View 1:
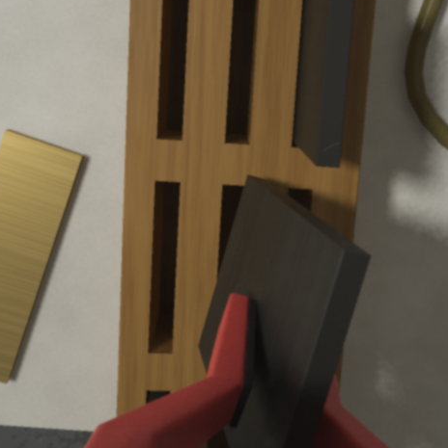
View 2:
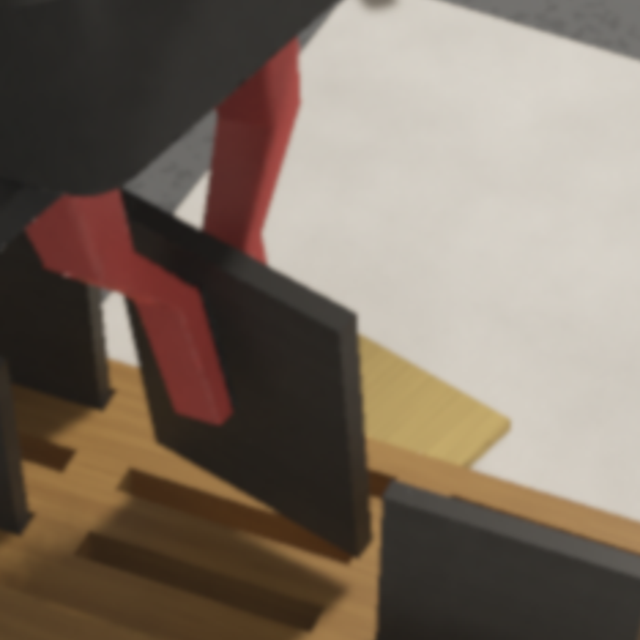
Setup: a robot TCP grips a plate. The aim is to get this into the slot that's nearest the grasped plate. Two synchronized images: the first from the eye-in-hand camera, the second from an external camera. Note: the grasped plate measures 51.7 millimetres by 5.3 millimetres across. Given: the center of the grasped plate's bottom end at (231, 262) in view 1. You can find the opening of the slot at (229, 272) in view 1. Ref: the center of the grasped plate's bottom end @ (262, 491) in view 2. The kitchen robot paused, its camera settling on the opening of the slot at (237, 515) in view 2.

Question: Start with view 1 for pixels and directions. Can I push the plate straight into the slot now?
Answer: No. Swing the plate's rear end 11° left, pivoting on its leading end. Roll it 13° counterclockwise, as seen from its rear end. Move the plate 6.0 mm farther from the camera. Then push it straight in.
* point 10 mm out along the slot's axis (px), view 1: (229, 283)
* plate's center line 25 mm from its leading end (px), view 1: (250, 294)
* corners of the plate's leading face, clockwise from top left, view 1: (247, 174), (264, 178), (215, 348), (197, 345)
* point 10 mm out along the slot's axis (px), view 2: (236, 481)
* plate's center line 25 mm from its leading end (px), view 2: (251, 419)
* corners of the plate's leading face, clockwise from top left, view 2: (170, 425), (373, 541), (358, 560), (155, 443)
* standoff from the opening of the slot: 9.6 mm
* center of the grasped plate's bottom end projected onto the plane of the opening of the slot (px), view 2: (263, 524)
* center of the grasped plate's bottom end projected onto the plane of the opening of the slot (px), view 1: (231, 252)
